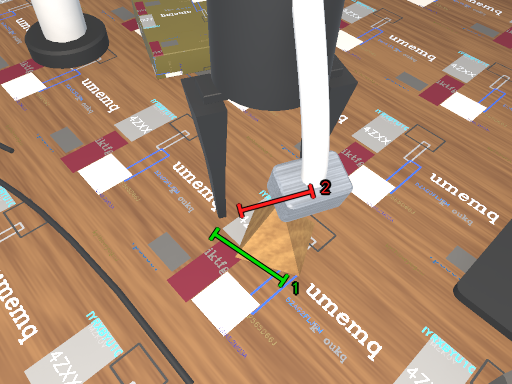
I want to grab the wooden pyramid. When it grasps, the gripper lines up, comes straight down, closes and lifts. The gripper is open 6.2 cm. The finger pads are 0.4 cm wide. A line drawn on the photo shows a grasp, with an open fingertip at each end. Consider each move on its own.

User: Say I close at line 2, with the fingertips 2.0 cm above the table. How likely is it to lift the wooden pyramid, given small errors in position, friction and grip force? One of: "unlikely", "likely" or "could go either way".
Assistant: unlikely

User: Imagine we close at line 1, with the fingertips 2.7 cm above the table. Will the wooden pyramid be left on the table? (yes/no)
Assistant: yes
